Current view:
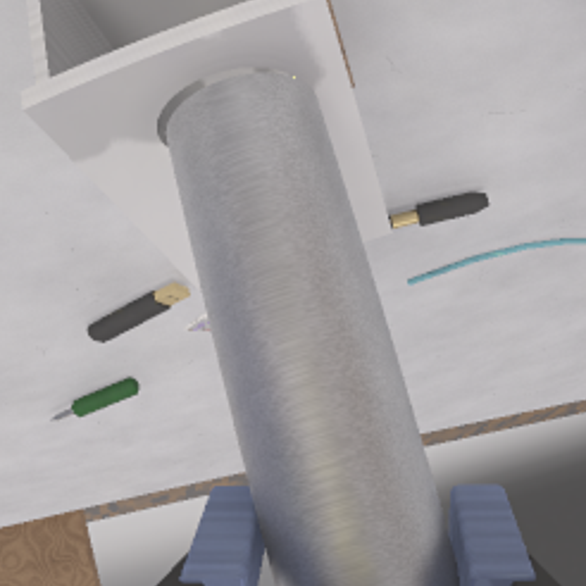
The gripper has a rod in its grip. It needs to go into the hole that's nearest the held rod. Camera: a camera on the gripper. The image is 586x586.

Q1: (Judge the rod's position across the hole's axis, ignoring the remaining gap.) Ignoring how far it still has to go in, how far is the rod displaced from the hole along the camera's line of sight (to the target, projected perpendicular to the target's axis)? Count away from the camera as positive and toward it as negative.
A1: -3.6 mm
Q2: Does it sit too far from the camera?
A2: No.
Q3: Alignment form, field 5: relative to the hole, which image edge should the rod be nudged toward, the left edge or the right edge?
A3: Left edge
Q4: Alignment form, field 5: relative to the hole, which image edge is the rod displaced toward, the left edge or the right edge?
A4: Right edge
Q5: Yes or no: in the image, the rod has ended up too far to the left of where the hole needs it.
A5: No
